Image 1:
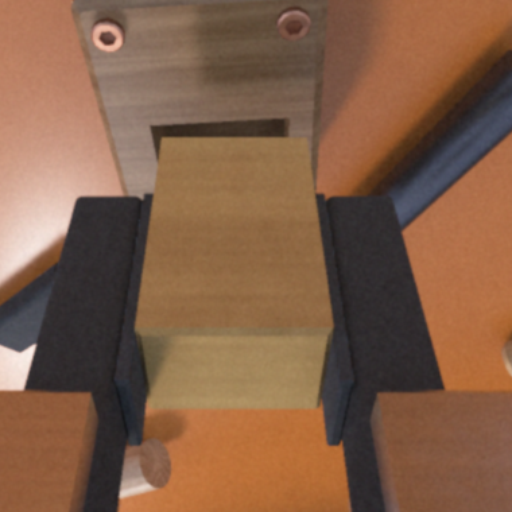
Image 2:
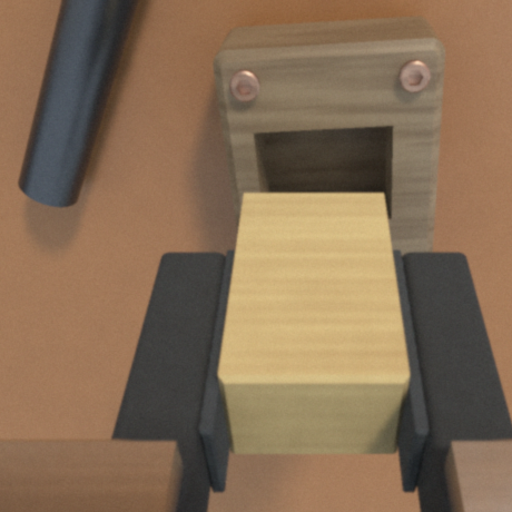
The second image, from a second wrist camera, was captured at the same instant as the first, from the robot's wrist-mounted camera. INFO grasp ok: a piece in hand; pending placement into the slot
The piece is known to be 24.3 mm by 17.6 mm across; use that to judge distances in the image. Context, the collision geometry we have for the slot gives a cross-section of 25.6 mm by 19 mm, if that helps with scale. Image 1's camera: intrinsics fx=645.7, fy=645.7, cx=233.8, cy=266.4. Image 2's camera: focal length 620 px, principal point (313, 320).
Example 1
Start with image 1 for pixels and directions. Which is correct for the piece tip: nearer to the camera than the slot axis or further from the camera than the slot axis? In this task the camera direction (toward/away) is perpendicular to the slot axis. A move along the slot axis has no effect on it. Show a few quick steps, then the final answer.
Image 1: tip at (234, 177), slot at (222, 159)
Image 2: tip at (313, 231), slot at (325, 177)
Let g be the gap along the axis, d the offset away from image 1's camera, and s the offset to the right in image 1
s ≈ 2.1 mm
In image 1 it looks 3.1 mm out along the axis: 0.69 g + 0.72 d - 0.01 s = 3.1
In image 2 it looks 9.6 mm out along the axis: 0.4 g - 0.92 d - 0.01 s = 9.6
Solving: g = 10.6 mm, d = -5.8 mm
=> nearer
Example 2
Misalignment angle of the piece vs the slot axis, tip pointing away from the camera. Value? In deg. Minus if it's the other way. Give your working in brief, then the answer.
If it were straight, the piece would be seen about 45° from end-on
It's seen about 37° from end-on
Its rear end leans 45 - 37 = 8° nearer to the camera, so its tip points further from the camera
=> 8
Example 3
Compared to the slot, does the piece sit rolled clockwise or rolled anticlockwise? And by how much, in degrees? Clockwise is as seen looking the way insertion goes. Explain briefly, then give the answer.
Across its tip, its midline runs from (170, 177) to (298, 177)
Matched to the slot, that would run from (170, 180) to (298, 174)
So it's rolled about 3° clockwise
=> 3° clockwise
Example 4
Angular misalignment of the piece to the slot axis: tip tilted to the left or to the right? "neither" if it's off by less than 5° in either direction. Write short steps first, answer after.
Tip at (234, 177)
30 mm back along its center line: (234, 303)
If it were straight, that would be at (237, 321)
The difference has a component of 2.7 px to the left
At about 6.8 px/mm, that's 2.7 / 6.8 = 0.4 mm
Its rear end leans asin(0.4 / 30) = 1° that way, so its tip points to the right
=> neither
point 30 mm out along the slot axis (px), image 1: (223, 285)
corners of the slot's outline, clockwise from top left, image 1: (149, 125), (289, 117), (288, 190), (164, 196)
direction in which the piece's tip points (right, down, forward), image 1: [0.00, -0.71, 0.71]
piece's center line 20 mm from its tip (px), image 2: (313, 306)
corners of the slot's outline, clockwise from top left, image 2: (253, 133), (393, 125), (391, 219), (264, 225)
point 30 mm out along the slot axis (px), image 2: (325, 258)
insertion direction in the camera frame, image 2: [0.01, -0.60, 0.80]
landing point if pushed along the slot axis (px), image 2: (314, 205)
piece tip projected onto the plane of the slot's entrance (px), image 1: (233, 136)
